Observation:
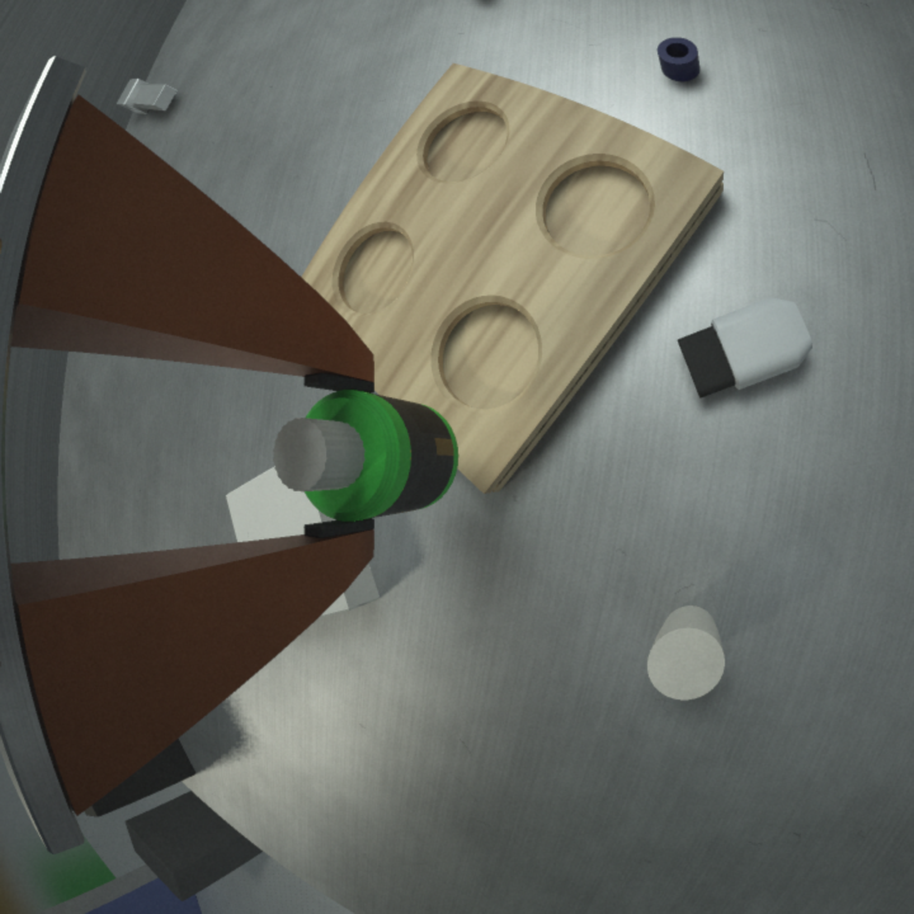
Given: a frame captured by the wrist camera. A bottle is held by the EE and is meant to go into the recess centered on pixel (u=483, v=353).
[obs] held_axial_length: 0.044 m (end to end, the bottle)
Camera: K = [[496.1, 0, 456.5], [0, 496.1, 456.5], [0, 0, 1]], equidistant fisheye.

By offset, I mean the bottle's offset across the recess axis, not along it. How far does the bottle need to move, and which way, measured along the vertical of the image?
32 mm toward the top
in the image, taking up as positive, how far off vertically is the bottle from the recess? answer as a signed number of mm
-32 mm
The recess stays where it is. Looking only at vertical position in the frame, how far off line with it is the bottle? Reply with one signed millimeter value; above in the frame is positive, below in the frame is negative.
-32 mm
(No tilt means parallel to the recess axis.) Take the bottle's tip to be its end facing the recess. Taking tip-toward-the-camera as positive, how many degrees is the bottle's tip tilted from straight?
-3 degrees
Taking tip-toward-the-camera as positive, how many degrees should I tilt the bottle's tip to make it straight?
3 degrees
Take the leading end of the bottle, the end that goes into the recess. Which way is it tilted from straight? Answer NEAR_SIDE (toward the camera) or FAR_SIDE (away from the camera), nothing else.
FAR_SIDE
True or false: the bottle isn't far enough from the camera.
False
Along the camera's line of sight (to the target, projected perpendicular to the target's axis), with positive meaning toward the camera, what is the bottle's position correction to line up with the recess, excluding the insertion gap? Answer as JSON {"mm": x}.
{"mm": 1}
